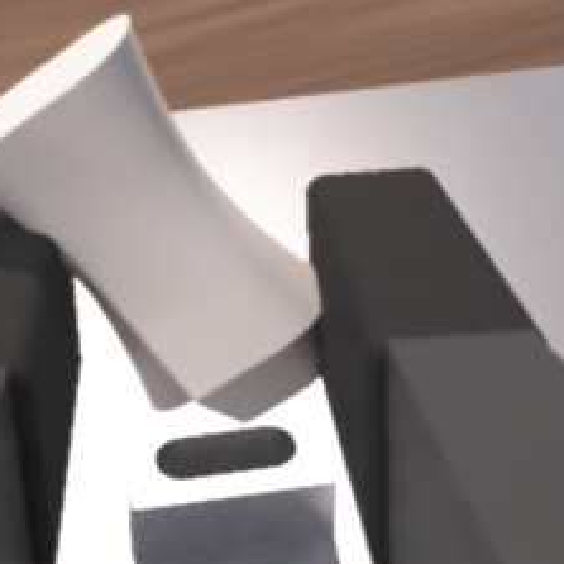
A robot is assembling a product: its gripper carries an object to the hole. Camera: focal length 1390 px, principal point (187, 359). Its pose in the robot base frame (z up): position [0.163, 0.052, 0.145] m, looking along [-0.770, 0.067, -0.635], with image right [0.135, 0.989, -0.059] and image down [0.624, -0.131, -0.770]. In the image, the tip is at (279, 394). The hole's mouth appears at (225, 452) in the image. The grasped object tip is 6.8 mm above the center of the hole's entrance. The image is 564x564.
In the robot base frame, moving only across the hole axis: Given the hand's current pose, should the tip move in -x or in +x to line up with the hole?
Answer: -x
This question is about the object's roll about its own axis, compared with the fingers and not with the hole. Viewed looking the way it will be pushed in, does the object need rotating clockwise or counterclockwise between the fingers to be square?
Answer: counterclockwise
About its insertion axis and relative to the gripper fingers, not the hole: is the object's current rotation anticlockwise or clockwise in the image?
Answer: clockwise
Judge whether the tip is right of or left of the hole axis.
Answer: right
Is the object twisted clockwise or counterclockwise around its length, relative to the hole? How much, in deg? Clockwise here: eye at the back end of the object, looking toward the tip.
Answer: clockwise, 6°
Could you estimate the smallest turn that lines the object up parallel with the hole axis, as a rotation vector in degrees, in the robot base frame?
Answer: [-31, 13, 0]
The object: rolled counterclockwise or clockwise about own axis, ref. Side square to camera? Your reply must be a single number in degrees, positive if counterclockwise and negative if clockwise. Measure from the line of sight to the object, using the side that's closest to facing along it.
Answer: -18
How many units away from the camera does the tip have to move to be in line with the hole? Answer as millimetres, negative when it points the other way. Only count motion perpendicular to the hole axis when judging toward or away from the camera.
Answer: 1.6
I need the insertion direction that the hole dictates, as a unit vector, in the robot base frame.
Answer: [0.00, 0.00, -1.00]
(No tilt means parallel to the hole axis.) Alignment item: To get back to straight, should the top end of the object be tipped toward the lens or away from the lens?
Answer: The top end should be tipped 9° toward the lens.
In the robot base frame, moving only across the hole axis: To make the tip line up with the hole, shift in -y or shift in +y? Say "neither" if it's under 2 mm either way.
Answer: -y
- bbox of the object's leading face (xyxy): [239, 364, 321, 424]
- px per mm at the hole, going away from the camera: 9.3
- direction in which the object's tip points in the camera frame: [0.59, 0.70, 0.40]
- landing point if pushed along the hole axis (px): (281, 465)
